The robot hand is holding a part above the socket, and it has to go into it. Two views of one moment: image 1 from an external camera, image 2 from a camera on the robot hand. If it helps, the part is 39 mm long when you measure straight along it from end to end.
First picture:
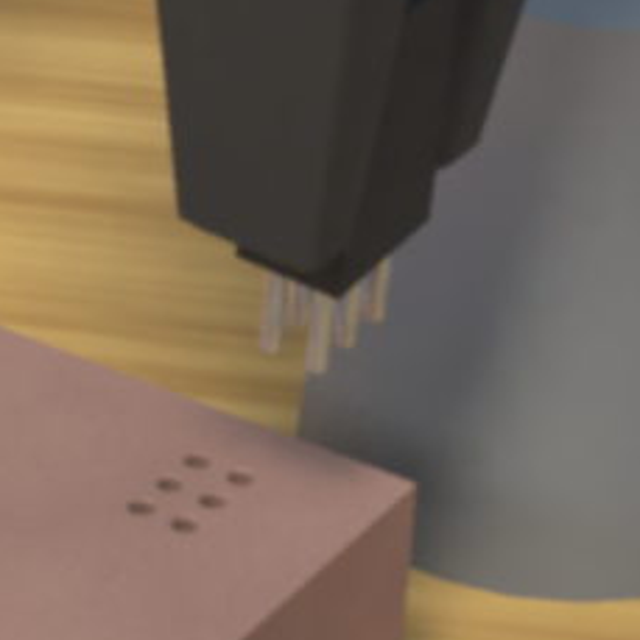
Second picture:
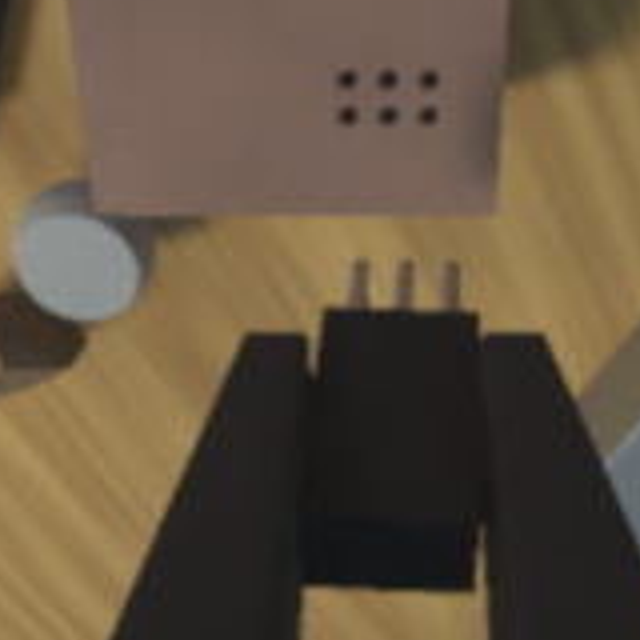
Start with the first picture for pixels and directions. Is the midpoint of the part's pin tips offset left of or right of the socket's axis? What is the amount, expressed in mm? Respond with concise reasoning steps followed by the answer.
Leading end at x=322, y=331, socket at x=191, y=491
Gap along the axis ≈ 22.2 mm
Pushed straight in, it lands at x=308, y=523
Its miss has a component of 118.6 px right
Scale that way ≈ 10.2 px/mm
Offset = 118.6 / 10.2 = 11.6 mm
So: right, 11.6 mm
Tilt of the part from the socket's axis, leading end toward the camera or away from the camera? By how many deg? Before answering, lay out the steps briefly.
If it were straight, the part would be seen about 58° from end-on
It's seen about 54° from end-on
Its tail end leans 58 - 54 = 4° toward the camera, so its leading end points away from the camera
So: away, 4°
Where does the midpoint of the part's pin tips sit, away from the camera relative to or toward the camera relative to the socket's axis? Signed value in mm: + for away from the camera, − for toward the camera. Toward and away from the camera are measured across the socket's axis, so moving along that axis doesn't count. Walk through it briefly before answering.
The first picture: leading end at x=322, y=331, socket at x=191, y=491
The second picture: leading end at x=406, y=283, socket at x=389, y=98
Let g be the gap along the axis, d the offset away from the first picture's camera, and s the offset to the right in the first picture
s ≈ 11.6 mm
In the first picture it looks 15.8 mm out along the axis: 0.83 g + 0.56 d - 0.01 s = 15.8
In the second picture it looks 2.2 mm across the axis (right is positive): 0.86 d + 0.52 s = 2.2
Solving: g = 22.2 mm, d = -4.5 mm
So: -4.5
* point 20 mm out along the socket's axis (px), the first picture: x=200, y=320
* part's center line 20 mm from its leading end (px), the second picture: x=397, y=410
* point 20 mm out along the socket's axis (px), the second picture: x=388, y=180
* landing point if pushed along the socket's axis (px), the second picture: x=405, y=183
